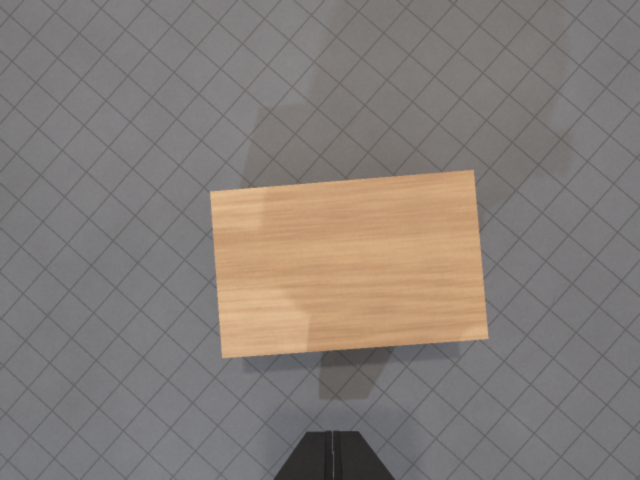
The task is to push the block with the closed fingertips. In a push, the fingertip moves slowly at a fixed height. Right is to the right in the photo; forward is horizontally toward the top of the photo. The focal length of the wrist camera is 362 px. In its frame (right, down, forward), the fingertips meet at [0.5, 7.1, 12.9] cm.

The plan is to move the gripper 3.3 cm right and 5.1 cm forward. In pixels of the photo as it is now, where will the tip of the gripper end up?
[424, 296]

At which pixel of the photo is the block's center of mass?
[345, 262]

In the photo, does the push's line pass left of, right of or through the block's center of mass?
Right of it

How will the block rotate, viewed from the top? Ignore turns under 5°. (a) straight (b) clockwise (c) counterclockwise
c
